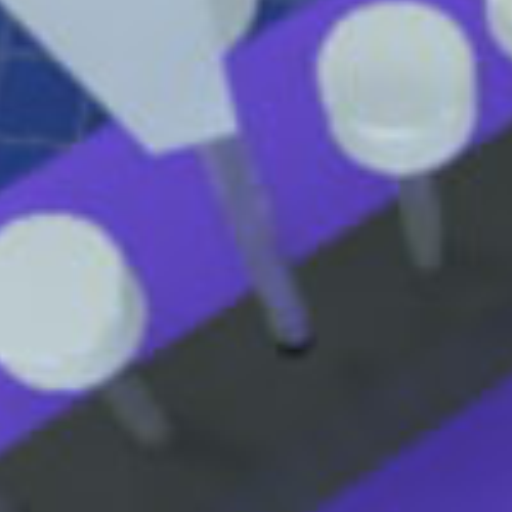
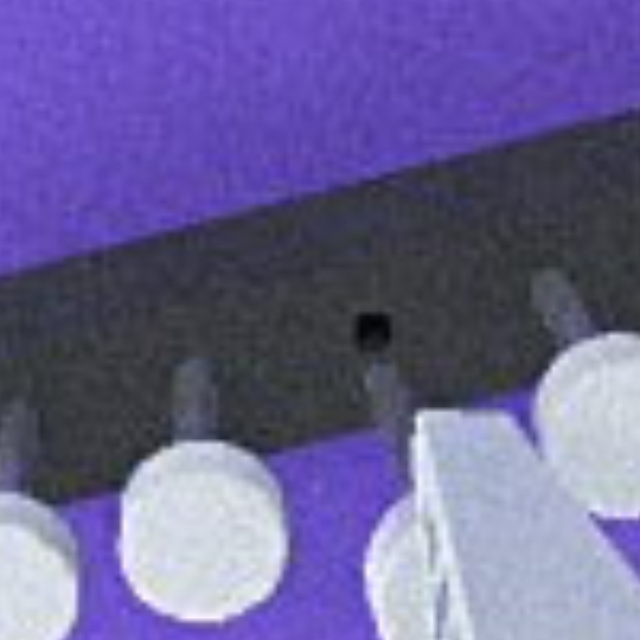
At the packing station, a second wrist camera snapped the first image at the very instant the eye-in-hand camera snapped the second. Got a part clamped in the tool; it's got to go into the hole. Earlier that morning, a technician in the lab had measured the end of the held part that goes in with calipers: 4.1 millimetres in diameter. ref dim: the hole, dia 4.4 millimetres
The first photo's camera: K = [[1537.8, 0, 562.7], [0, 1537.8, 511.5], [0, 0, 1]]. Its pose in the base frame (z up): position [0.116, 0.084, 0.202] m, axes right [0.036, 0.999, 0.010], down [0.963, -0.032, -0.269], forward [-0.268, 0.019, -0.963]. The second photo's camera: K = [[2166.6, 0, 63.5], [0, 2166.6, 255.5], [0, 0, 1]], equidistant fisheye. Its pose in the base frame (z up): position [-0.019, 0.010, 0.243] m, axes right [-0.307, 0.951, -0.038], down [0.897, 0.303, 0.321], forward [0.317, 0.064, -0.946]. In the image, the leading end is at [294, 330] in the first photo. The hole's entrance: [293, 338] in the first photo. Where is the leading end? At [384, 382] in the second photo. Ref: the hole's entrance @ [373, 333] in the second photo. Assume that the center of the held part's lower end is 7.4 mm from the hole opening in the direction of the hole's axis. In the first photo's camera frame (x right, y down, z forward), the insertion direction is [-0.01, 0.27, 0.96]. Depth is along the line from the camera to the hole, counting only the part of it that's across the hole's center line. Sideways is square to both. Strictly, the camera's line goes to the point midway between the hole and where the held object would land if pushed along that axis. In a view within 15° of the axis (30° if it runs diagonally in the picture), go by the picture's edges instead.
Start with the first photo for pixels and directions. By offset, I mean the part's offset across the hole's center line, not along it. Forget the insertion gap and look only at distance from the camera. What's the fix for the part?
Move it away from the camera.
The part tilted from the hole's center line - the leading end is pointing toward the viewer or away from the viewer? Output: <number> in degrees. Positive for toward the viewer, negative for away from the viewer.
7
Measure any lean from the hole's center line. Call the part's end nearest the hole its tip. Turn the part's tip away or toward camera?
away
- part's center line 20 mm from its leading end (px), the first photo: [255, 232]
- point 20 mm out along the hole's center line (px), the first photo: [261, 264]
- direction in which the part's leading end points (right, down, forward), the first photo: [0.03, 0.37, 0.93]
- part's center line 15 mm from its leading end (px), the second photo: [402, 425]
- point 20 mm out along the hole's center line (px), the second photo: [393, 409]
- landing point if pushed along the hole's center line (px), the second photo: [377, 355]
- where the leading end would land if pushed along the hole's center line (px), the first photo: [304, 355]
